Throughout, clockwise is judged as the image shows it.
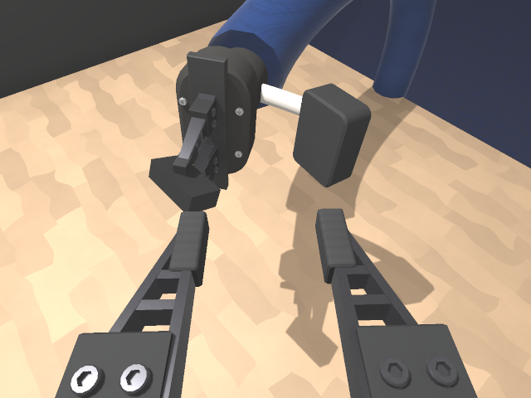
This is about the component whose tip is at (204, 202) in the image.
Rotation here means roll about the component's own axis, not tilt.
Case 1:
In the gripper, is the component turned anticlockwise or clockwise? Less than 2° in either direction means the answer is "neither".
Clockwise
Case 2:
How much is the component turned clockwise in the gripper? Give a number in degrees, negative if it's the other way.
19
